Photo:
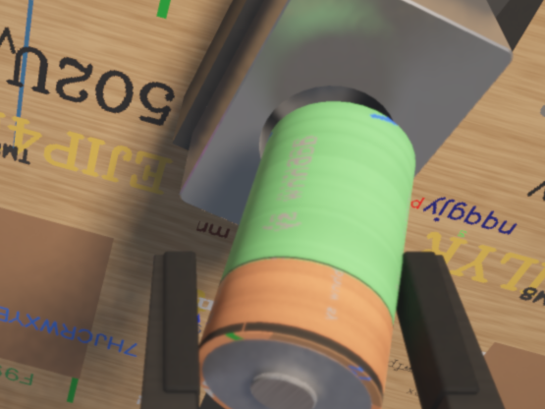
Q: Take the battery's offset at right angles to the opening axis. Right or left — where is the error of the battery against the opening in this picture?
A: Right
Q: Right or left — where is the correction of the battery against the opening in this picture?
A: Left
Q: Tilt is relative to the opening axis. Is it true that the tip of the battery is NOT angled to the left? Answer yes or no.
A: yes
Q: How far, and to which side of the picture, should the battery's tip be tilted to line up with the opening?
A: 11° to the left
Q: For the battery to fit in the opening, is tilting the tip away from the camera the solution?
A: Yes
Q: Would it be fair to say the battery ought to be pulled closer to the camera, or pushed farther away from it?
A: pushed
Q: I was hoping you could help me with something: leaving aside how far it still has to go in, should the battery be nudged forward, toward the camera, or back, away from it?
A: back
